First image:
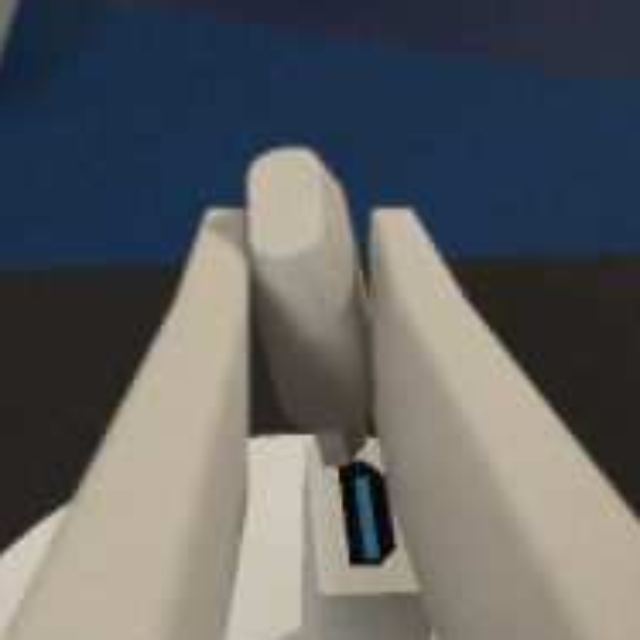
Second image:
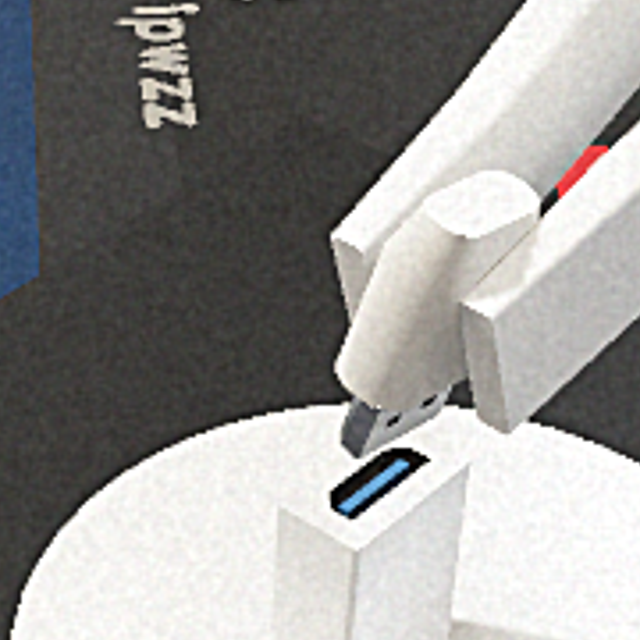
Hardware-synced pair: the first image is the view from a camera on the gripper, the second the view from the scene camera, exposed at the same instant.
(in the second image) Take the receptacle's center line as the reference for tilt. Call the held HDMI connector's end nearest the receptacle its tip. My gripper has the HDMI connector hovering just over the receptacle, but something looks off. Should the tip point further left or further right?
Further right.

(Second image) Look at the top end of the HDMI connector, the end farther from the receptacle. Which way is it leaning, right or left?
Right

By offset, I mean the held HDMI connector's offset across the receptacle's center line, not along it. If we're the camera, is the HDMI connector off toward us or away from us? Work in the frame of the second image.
toward us

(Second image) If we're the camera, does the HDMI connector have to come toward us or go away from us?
away from us
